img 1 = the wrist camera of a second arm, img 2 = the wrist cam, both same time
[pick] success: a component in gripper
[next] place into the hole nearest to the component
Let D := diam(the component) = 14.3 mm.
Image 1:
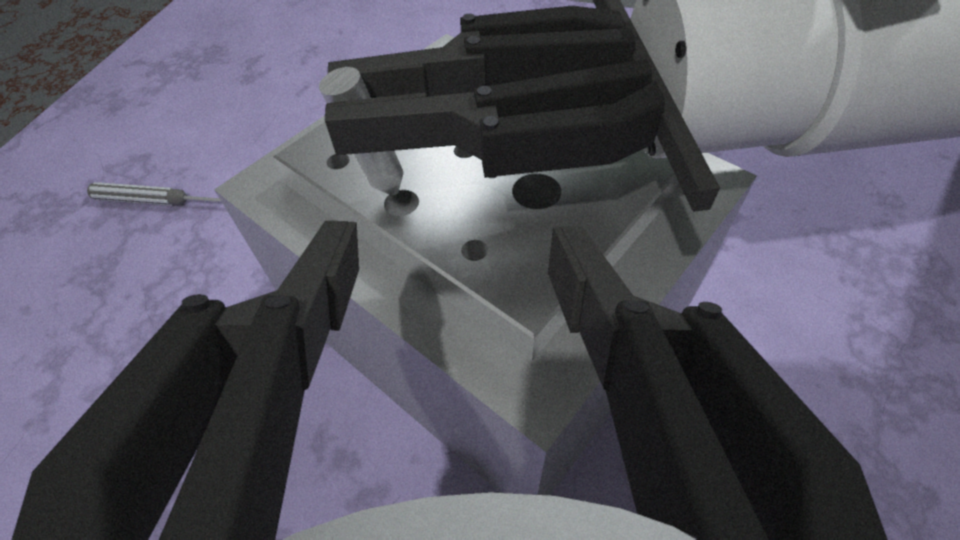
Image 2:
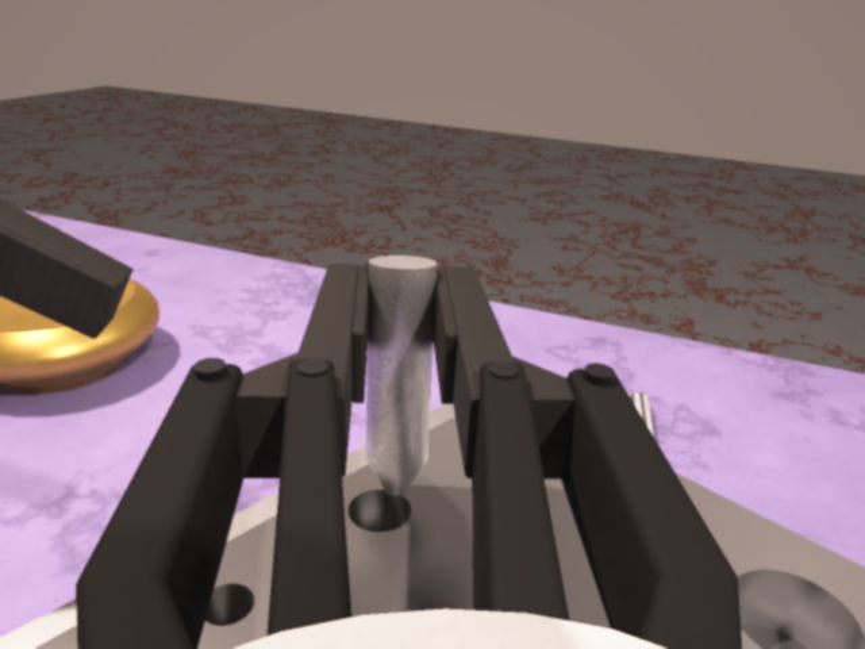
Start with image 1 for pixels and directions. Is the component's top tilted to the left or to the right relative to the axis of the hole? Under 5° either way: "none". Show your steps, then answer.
Bottom at (393, 190)
50 mm back along its center line: (343, 90)
If it were straight, that would be at (368, 86)
The difference has a component of 25.4 px to the left
At about 3.02 px/mm, that's 25.4 / 3.02 = 8.4 mm
Its top leans asin(8.4 / 50) = 10° that way, so its bottom points to the right
=> Left
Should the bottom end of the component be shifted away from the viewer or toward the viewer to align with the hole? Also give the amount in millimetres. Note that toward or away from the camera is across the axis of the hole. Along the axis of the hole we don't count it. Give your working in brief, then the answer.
Image 1: bottom at (393, 190), hole at (401, 202)
Image 2: bottom at (395, 490), hole at (379, 509)
Let g be the gap along the axis, d the offset away from image 1's camera, and s the offset to the right in image 1
s ≈ -2.2 mm
In image 1 it looks 5.3 mm out along the axis: 0.69 g + 0.72 d = 5.3
In image 2 it looks 3.6 mm across the axis (right is positive): 0.99 d + 0.13 s = 3.6
Solving: g = 3.6 mm, d = 3.9 mm
=> 3.9 mm toward
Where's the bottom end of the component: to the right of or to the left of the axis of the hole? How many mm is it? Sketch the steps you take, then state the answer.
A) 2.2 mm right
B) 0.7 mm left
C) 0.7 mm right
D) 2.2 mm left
Bottom at (393, 190), hole at (401, 202)
Gap along the axis ≈ 3.6 mm
Pushed straight in, it lands at (394, 196)
Its miss has a component of 5.3 px to the left
Scale that way ≈ 2.44 px/mm
Offset = 5.3 / 2.44 = 2.2 mm
=> D
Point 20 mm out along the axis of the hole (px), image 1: (393, 166)
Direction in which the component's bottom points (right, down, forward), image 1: [0.20, 0.56, 0.81]
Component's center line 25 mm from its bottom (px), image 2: (398, 389)
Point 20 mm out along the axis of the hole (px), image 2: (381, 438)
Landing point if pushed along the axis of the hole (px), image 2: (395, 502)
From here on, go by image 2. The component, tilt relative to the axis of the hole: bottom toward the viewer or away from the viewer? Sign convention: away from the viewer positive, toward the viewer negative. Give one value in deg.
-10
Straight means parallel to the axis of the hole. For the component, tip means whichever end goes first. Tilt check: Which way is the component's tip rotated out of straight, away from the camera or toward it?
The tip is rotated 10° toward the camera.
